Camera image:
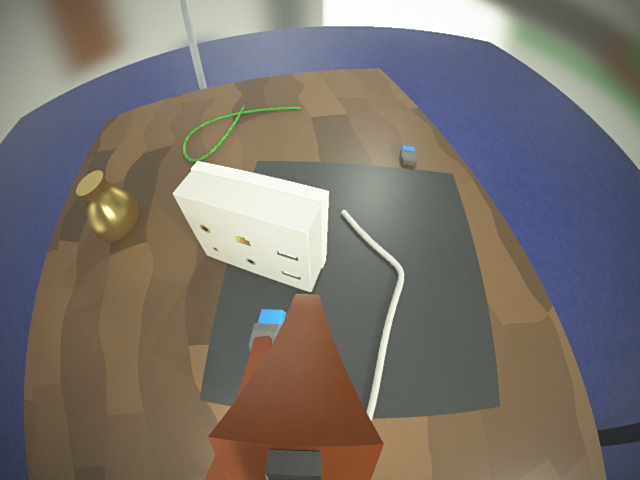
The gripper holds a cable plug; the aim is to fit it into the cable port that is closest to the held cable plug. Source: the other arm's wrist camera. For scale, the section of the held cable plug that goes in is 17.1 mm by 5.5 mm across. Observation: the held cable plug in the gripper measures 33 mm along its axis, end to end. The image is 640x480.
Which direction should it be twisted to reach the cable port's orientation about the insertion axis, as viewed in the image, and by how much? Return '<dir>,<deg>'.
clockwise,22
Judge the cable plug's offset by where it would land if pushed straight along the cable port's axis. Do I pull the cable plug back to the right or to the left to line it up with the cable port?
left
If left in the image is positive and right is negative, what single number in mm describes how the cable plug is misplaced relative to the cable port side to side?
-7.9 mm
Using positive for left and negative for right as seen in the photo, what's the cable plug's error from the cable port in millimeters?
-7.9 mm
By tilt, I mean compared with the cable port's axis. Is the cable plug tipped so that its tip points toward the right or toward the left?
Its tip points toward the left.
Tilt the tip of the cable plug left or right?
Right
